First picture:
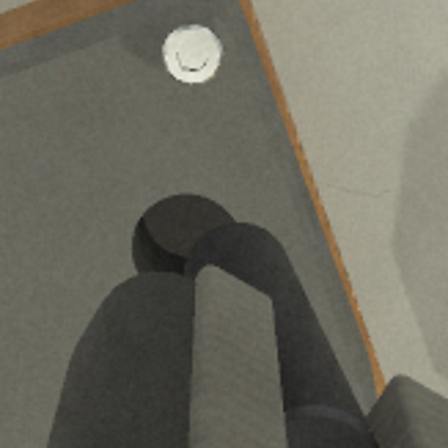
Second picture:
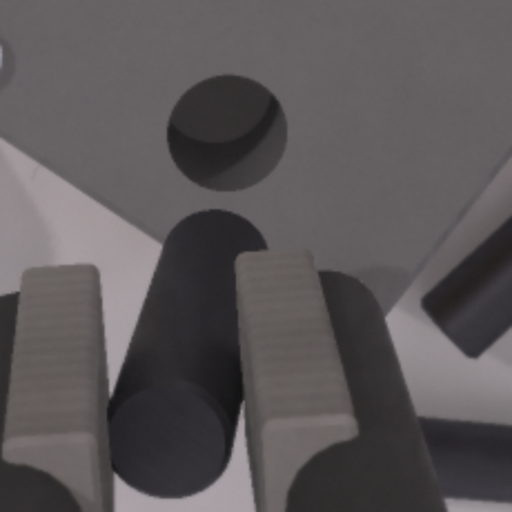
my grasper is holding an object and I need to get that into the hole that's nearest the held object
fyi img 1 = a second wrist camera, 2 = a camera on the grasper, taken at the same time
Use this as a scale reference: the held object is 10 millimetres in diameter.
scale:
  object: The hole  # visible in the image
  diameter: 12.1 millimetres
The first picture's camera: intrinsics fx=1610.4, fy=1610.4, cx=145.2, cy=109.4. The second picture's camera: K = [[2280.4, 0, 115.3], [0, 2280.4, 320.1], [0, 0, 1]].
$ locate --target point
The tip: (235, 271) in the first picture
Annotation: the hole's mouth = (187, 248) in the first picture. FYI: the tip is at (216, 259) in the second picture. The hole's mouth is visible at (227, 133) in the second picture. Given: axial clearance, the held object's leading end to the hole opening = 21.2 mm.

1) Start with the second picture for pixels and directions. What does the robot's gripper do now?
Tilt the object's tail end 9° right, pivoting on its tip. Move the object 4 mm right and 5 mm toward the camera. Then push it straight in.
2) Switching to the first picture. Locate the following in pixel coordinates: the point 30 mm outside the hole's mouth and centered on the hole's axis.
(174, 336)
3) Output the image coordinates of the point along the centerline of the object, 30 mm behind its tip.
(287, 407)
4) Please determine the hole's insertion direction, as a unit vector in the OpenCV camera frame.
[0.06, -0.18, 0.98]
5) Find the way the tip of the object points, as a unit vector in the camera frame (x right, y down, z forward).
[-0.08, -0.25, 0.97]
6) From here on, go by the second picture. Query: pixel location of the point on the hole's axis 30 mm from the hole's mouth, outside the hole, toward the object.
(250, 225)
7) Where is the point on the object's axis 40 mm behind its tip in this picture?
(167, 435)
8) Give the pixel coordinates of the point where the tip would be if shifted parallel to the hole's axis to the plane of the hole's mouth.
(202, 192)
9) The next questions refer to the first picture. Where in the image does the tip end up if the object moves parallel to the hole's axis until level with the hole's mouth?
(237, 216)
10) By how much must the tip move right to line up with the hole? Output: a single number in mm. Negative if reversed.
-5
